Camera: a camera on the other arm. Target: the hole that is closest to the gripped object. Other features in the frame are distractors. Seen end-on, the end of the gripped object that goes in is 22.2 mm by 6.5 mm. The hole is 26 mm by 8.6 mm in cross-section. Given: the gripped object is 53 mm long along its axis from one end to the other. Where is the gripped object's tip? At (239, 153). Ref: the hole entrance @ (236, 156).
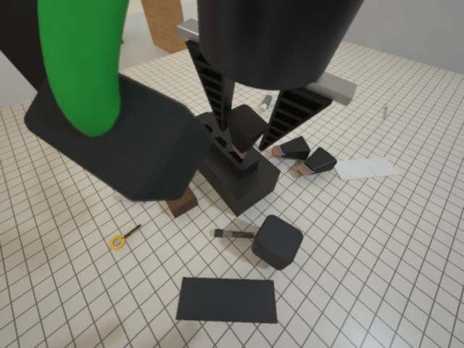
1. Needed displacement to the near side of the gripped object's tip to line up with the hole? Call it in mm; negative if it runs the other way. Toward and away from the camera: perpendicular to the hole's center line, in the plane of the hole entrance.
-0.5
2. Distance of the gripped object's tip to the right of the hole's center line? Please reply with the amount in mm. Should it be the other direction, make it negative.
2.7
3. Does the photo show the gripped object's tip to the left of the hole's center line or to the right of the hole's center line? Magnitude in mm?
2.7 mm right
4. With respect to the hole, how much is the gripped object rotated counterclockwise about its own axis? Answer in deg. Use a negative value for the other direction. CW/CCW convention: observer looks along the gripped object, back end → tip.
1.1
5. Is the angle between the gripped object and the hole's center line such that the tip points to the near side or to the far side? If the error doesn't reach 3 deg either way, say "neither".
Far side
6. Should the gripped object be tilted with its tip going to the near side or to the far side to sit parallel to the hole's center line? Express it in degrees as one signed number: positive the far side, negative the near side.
-7.3
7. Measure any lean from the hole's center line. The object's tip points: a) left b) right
a
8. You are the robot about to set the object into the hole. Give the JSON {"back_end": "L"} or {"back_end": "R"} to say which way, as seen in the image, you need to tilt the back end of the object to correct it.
{"back_end": "L"}
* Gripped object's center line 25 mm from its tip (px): (242, 139)
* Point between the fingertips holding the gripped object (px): (243, 136)
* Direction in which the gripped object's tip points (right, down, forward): [-0.10, 0.48, 0.87]
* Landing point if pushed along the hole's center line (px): (239, 156)
